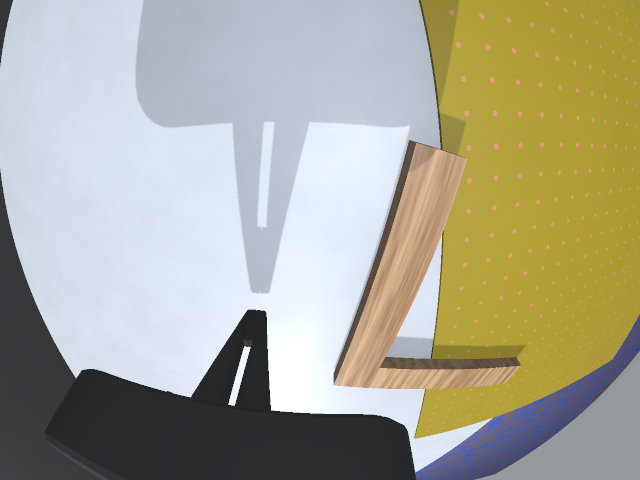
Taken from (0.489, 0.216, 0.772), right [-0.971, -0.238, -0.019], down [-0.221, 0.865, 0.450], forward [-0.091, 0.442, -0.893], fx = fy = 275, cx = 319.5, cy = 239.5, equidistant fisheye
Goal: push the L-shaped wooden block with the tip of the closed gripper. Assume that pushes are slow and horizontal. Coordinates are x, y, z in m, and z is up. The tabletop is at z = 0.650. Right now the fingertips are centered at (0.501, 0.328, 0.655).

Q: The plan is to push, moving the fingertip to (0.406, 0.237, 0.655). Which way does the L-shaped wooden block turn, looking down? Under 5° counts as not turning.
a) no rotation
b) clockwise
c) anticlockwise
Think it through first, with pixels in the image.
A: The push goes from (257, 312) to (475, 208).
In the image, it goes mostly right.
The center of mass is at (424, 340).
The push's line passes above the center of mass.
Pushing right, above the center of mass, turns it clockwise.
Answer: b
